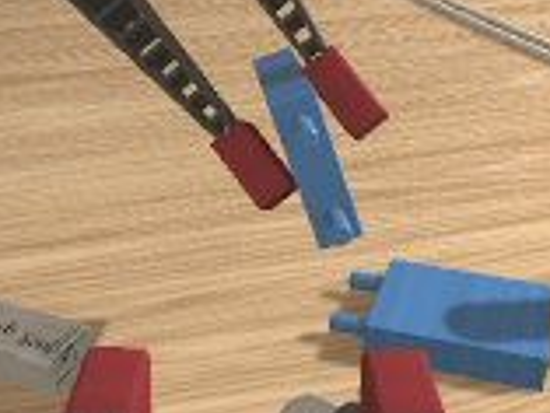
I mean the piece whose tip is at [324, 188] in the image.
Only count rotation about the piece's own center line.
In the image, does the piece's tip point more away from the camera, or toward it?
toward

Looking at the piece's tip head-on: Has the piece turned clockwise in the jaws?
yes

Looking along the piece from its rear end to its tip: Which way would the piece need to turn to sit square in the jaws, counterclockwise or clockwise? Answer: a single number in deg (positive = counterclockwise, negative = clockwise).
-19

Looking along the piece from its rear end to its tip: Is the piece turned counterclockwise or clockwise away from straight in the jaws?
counterclockwise
